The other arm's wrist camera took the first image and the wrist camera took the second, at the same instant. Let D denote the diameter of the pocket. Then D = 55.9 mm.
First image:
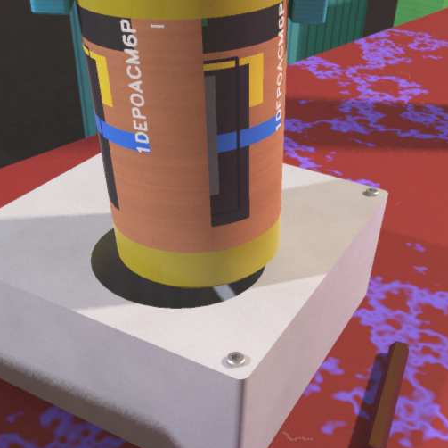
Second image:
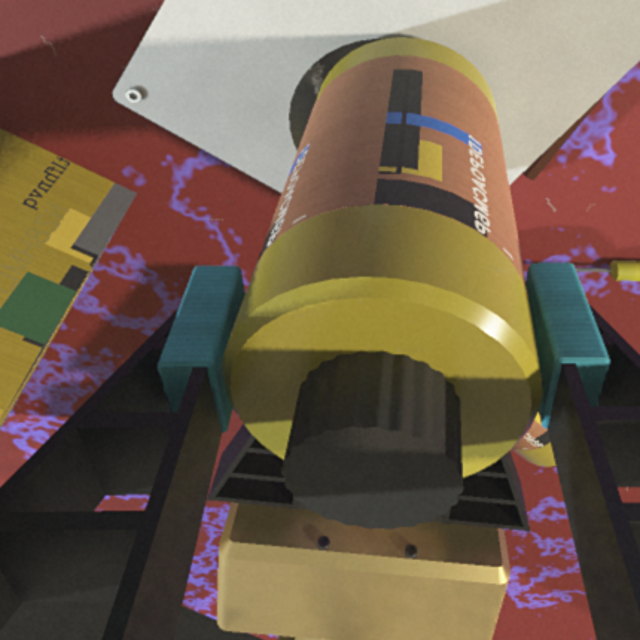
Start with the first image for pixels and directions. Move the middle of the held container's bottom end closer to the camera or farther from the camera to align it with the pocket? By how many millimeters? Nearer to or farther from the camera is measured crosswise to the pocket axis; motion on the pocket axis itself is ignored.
Closer, 4.0 mm

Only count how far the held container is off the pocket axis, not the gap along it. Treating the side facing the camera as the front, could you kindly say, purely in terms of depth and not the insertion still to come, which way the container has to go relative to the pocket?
Toward the front

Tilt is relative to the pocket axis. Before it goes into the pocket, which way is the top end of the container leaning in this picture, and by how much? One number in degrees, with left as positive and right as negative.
3.1°

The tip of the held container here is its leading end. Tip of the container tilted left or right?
Right

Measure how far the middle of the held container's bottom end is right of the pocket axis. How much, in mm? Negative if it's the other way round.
6.4

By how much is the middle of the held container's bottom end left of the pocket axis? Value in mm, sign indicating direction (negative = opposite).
-6.4

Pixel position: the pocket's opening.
[179, 254]

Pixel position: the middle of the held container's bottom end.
[199, 243]

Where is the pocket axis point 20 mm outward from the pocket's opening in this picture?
[178, 198]

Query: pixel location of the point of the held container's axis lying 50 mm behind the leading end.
[189, 87]

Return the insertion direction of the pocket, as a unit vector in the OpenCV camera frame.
[-0.04, 0.77, 0.64]

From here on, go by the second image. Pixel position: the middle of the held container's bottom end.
[405, 117]

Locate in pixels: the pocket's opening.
[383, 125]

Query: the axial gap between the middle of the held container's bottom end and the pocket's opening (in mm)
1.5 mm

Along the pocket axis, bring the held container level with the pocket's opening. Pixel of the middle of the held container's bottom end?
[405, 115]

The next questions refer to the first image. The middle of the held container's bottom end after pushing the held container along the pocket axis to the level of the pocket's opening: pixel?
[199, 247]
